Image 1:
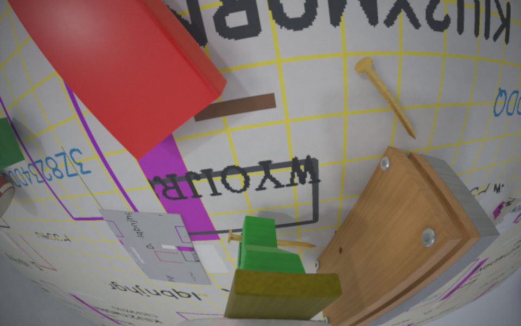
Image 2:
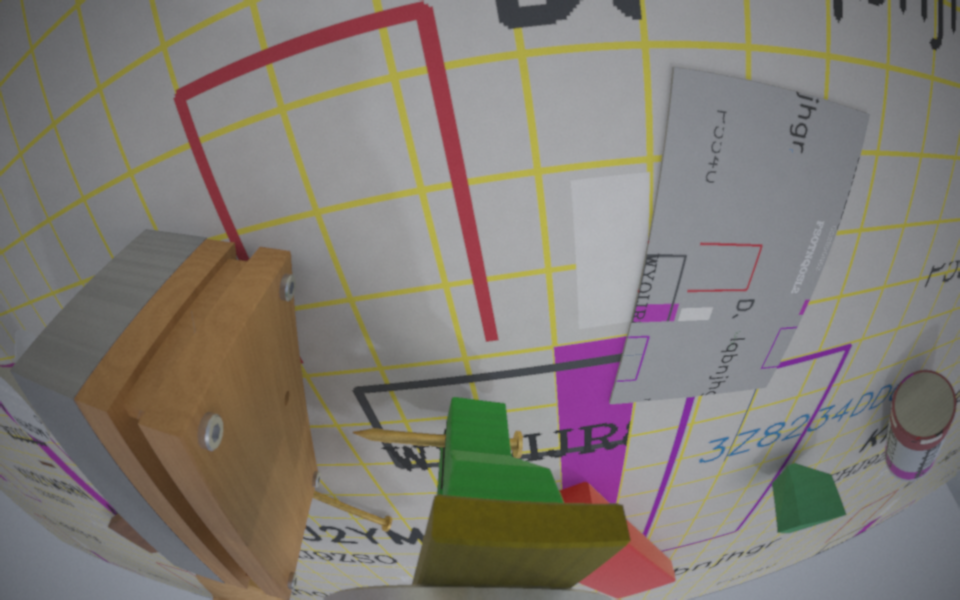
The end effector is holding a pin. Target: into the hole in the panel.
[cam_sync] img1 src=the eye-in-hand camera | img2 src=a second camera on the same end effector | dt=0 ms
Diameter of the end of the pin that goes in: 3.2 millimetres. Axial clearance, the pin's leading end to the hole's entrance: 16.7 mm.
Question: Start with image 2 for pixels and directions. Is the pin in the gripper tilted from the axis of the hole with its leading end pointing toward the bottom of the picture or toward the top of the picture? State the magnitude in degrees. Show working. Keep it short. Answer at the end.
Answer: Leading end at x=352, y=432
30 mm back along its center line: x=475, y=442
If it were straight, that would be at x=474, y=449
The difference has a component of 6.8 px toward the top of the picture
At about 4.0 px/mm, that's 6.8 / 4.0 = 1.7 mm
Its back end leans asin(1.7 / 30) = 3° that way, so its leading end points toward the bottom of the picture
Answer: 3° down
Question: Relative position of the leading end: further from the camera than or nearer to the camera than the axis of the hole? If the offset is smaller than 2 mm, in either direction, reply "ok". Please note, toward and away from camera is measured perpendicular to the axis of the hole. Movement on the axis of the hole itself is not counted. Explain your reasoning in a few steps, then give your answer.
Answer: Image 2: leading end at x=352, y=432, hole at x=286, y=398
Image 1: leading end at x=316, y=246, hole at x=340, y=250
Let g be the gap along the axis, d the offset away from image 2's camera, and s the offset downward in image 2
s ≈ 5.2 mm
In image 2 it looks 17.1 mm out along the axis: 0.96 g + 0.29 d - 0.01 s = 17.1
In image 1 it looks -1.6 mm across the axis (down is positive): -0.94 d + 0.35 s = -1.6
Solving: g = 16.8 mm, d = 3.6 mm
Answer: Further
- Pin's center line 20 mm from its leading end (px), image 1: x=275, y=242
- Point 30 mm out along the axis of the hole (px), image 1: x=285, y=247
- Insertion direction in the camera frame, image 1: [0.98, 0.15, 0.12]
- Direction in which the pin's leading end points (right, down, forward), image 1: [0.99, 0.15, 0.06]
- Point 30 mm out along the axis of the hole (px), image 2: x=409, y=419
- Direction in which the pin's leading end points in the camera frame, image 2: [-0.99, -0.10, -0.13]
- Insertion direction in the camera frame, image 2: [-0.98, -0.15, -0.12]
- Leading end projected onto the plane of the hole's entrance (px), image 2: x=287, y=419
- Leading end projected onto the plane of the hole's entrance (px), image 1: x=346, y=247
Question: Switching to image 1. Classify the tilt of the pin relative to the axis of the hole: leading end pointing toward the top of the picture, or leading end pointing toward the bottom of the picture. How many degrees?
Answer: 1° down
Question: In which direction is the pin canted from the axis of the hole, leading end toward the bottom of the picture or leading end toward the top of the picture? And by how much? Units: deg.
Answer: 1° down
